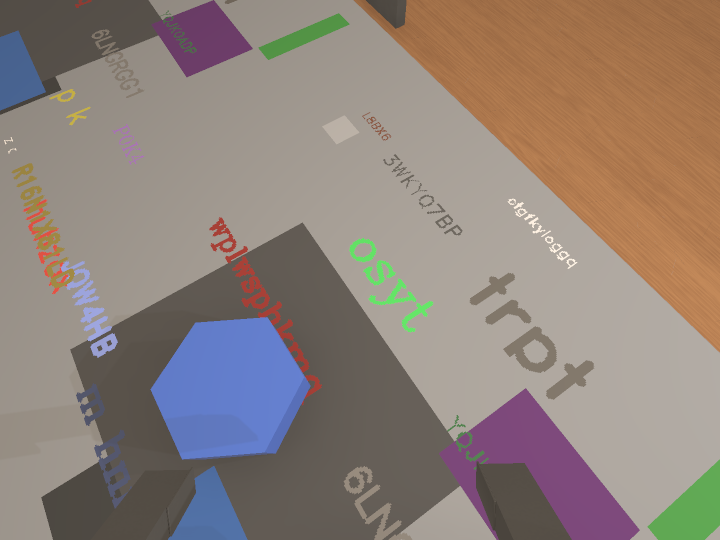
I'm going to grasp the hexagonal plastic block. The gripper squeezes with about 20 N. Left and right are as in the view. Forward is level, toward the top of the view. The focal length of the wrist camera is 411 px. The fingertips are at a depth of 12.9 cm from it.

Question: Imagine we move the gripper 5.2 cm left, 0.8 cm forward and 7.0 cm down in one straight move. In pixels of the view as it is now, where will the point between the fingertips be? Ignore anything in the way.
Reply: (237, 452)

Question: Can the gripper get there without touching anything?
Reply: No
